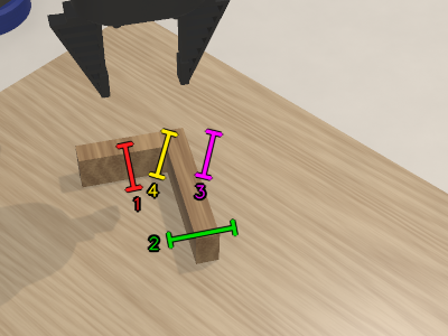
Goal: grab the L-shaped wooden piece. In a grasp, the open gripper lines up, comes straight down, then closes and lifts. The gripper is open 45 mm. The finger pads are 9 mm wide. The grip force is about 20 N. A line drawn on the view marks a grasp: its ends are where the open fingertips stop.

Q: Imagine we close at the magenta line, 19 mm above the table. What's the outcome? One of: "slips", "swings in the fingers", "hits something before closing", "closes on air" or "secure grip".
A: hits something before closing
